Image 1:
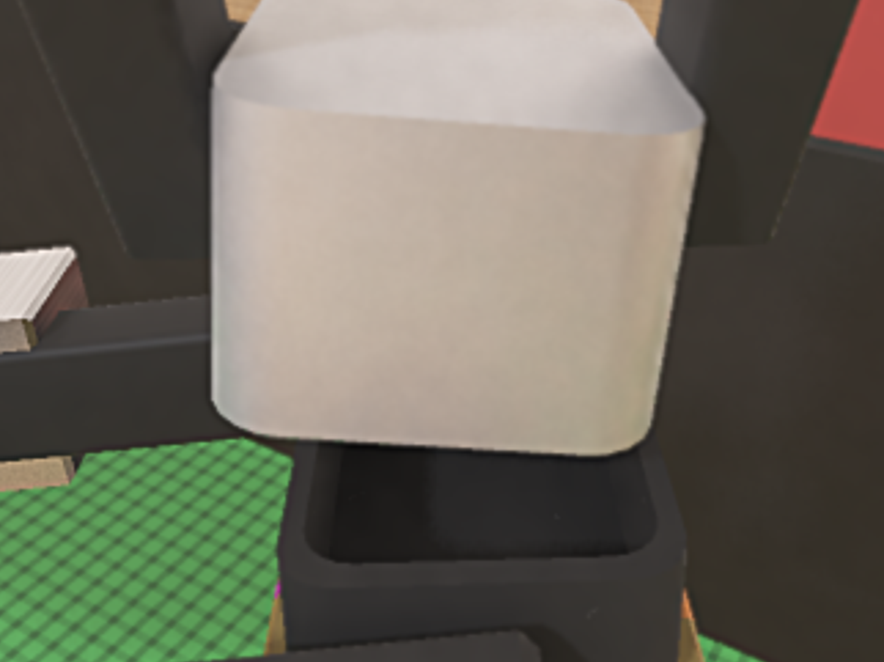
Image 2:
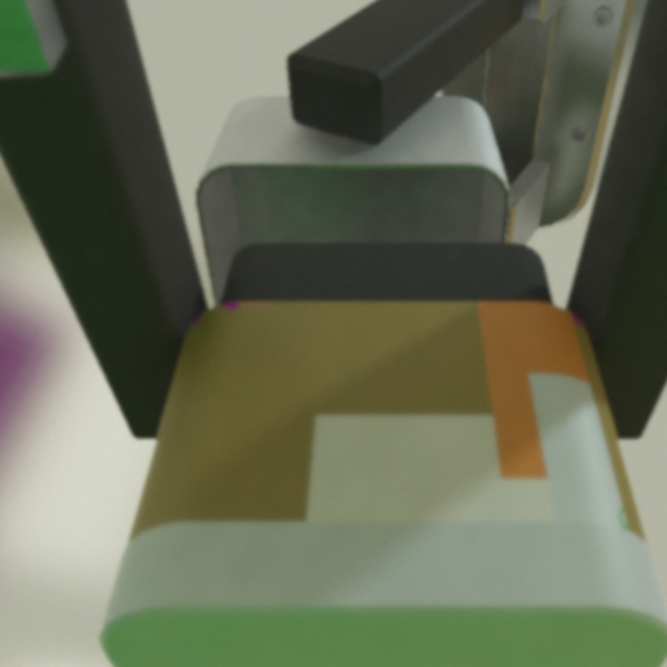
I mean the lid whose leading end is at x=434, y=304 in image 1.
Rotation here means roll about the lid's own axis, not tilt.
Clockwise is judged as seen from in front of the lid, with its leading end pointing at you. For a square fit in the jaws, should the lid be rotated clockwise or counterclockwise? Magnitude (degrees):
0.0°
